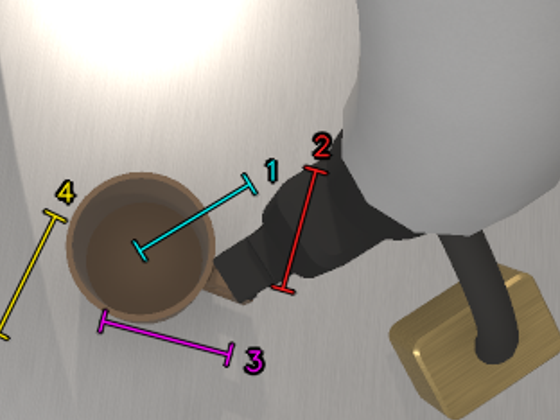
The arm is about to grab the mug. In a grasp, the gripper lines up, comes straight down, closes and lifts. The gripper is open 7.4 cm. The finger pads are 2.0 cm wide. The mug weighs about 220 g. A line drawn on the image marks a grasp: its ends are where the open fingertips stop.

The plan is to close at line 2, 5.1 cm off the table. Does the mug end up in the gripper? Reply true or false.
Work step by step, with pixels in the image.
Open fingertips: (282, 289) and (315, 170)
Way in: clear.
Between the pads: nothing. They close 3.2 cm to the side of it.
Answer: false
